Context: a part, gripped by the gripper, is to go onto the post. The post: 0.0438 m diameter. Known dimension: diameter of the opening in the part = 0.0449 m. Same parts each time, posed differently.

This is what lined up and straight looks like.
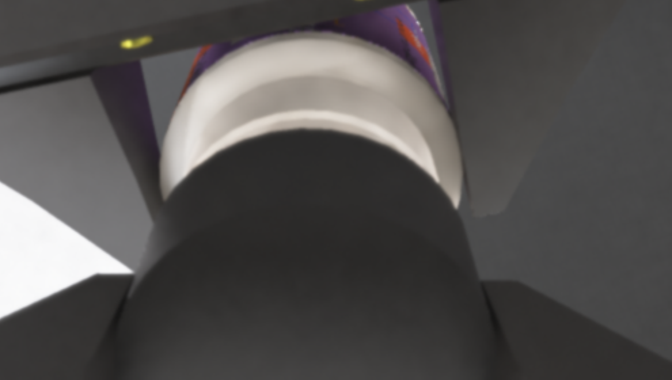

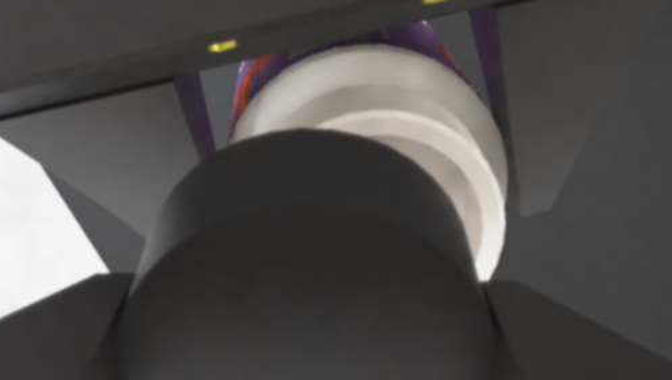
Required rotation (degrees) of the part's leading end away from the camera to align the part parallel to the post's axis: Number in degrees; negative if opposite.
+4

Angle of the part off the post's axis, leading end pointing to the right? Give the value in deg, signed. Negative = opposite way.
+3

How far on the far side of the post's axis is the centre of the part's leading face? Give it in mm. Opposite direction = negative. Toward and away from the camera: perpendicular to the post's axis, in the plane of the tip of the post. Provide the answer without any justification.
-4.2

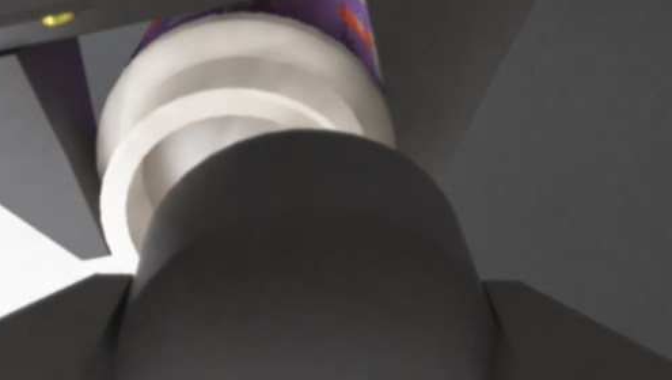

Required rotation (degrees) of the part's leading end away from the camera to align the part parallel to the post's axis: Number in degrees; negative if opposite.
0

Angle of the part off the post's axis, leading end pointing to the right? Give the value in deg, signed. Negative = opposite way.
-3

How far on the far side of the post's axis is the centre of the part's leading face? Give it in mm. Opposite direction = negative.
+1.4

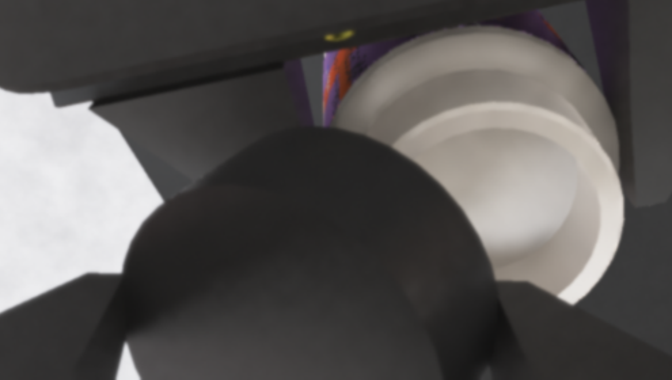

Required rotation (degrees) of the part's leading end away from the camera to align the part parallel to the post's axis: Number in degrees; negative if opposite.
-8

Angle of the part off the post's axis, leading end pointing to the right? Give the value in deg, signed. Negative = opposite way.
+27

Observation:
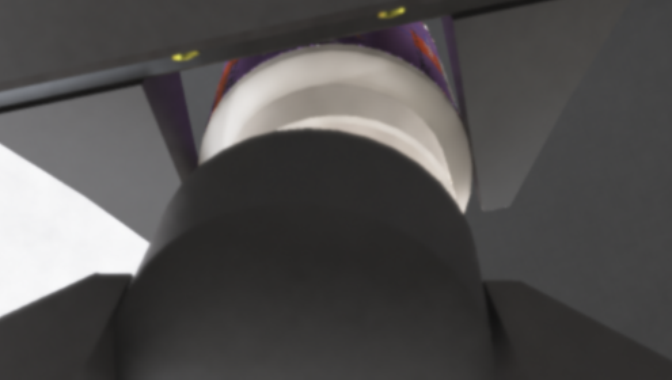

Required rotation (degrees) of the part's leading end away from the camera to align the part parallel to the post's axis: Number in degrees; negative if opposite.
0

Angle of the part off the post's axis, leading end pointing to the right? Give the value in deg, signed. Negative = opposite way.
+4

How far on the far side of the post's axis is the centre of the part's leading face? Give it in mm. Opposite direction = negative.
-7.3

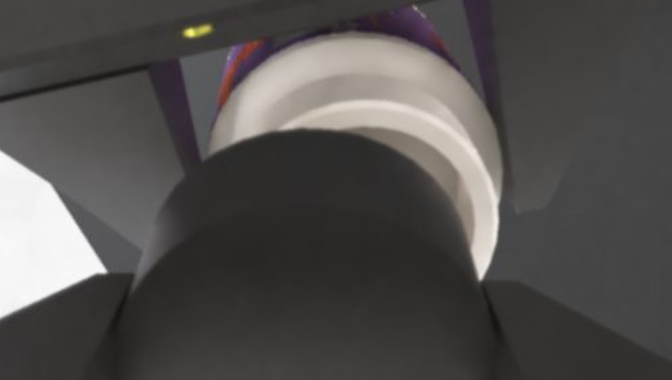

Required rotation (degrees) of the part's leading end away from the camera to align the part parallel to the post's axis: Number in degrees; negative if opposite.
+4

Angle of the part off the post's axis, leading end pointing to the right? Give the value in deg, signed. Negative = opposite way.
+3

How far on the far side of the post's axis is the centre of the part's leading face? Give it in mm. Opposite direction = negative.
+0.5

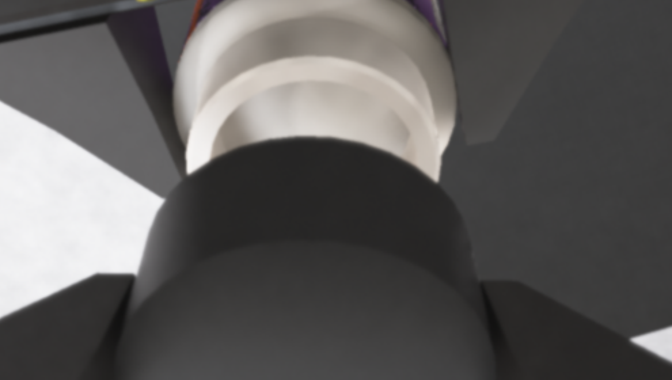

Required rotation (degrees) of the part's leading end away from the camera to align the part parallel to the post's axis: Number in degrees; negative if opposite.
0

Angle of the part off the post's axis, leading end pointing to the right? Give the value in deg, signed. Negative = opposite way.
0

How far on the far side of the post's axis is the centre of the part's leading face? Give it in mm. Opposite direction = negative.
0.0

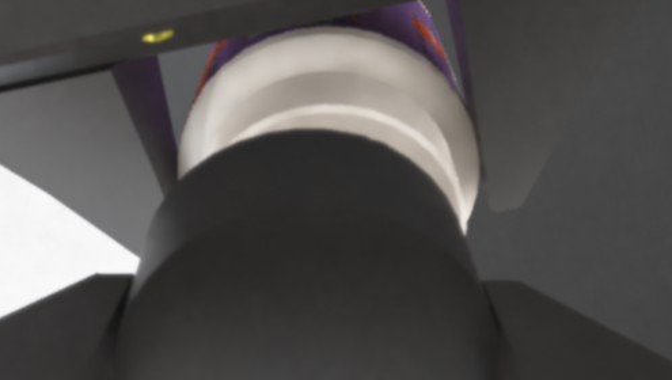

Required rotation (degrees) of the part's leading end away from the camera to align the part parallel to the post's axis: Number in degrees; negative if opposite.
0

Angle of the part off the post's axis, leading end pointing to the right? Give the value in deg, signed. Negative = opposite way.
-2

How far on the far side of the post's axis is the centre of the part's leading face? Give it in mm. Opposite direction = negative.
+0.8
